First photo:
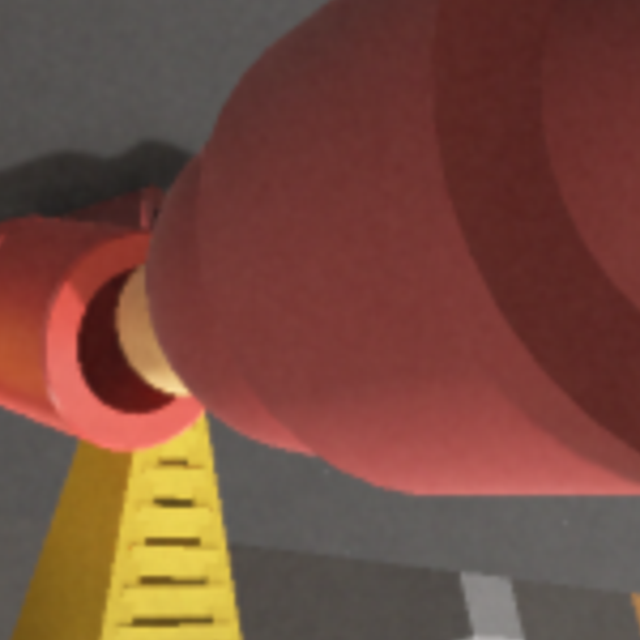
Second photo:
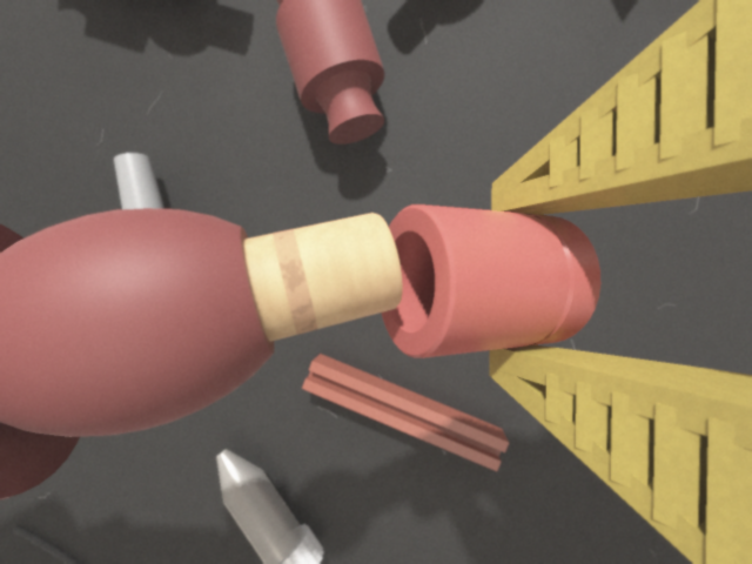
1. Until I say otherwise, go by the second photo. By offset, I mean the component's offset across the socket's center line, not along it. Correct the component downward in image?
Yes
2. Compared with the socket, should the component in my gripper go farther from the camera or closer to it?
It should go closer to the camera.
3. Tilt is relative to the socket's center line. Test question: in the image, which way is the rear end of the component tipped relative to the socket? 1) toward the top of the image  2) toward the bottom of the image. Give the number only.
2
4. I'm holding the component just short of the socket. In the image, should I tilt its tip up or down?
Down
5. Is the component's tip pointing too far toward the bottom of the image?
No
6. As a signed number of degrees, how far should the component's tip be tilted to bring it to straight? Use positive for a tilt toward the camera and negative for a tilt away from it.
-12°
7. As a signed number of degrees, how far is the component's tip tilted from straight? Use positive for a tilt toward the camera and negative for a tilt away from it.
+12°
